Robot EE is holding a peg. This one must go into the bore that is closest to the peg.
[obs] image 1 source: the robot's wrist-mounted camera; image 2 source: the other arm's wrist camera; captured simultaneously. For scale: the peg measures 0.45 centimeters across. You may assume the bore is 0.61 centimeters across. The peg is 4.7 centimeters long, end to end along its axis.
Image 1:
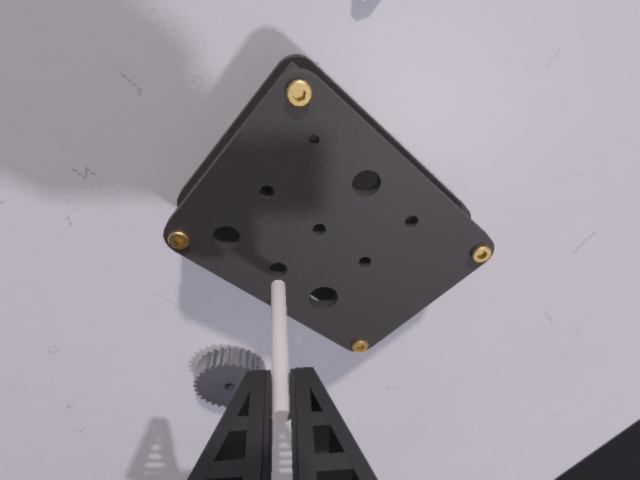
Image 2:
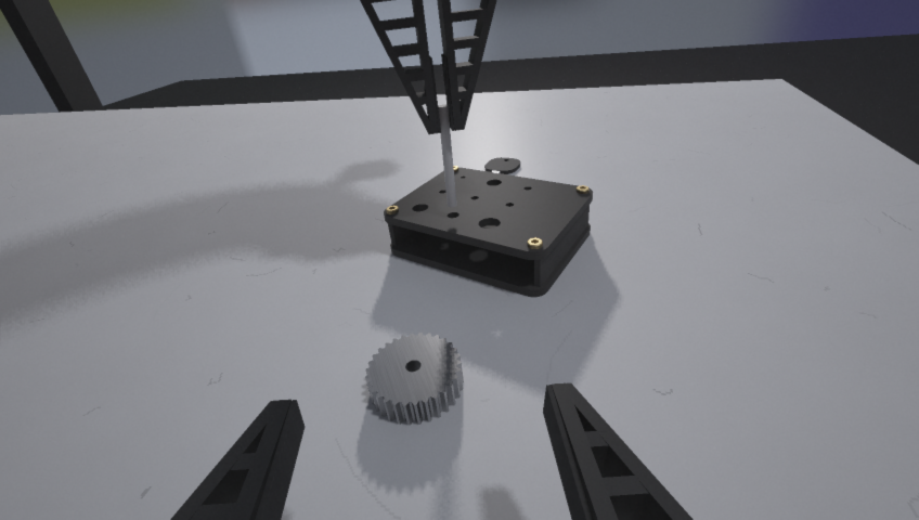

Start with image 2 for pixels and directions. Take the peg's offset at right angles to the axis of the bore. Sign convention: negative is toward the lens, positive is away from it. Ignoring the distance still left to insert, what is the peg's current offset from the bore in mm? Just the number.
-1.5
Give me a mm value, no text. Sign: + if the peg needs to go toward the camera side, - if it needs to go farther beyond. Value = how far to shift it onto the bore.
-1.5
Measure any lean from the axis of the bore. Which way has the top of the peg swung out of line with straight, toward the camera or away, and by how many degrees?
Away from the camera, 2°
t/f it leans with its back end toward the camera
false
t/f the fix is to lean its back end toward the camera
true
